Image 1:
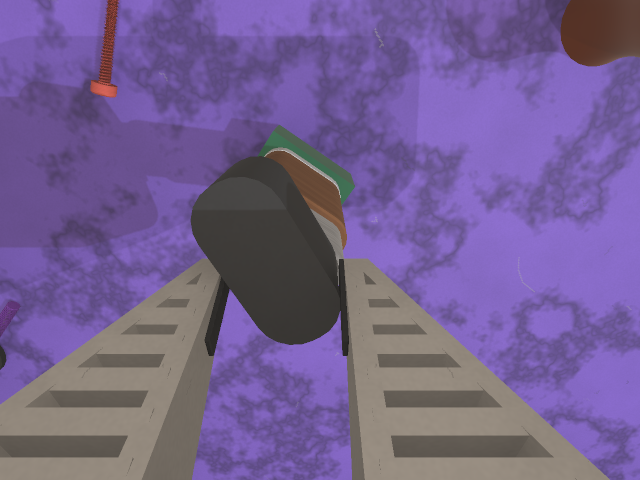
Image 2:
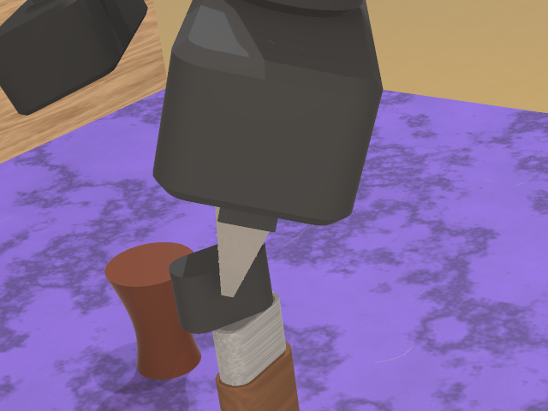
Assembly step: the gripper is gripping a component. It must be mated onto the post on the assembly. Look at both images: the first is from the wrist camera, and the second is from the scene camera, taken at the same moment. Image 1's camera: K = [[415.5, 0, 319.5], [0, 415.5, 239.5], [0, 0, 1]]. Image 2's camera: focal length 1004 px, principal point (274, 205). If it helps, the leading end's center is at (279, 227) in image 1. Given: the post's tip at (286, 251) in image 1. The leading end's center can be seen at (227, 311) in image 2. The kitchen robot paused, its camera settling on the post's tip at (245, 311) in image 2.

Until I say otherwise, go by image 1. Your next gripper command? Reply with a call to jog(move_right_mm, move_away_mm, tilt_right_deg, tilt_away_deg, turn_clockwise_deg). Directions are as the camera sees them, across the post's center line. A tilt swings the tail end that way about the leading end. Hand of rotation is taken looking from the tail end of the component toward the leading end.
jog(2.8, 5.6, 0, 1, -26)

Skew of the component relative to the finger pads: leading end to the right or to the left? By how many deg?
0.2° left

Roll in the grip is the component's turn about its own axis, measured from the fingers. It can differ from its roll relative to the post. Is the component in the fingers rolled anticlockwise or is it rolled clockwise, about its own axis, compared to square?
anticlockwise
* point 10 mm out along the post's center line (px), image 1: (283, 270)
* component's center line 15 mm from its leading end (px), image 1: (272, 253)
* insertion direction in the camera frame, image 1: [0.00, -0.36, 0.93]
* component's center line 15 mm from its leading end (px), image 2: (220, 273)
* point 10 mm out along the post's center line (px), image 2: (241, 285)
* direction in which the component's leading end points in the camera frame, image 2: [0.13, 0.90, 0.42]
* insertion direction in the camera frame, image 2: [0.12, 0.90, 0.42]
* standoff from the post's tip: 1.1 mm
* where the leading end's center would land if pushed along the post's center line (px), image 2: (227, 314)
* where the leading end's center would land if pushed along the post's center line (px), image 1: (279, 226)

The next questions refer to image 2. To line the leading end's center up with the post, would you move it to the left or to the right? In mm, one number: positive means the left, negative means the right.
-6.3

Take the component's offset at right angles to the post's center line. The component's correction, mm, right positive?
6.3 mm
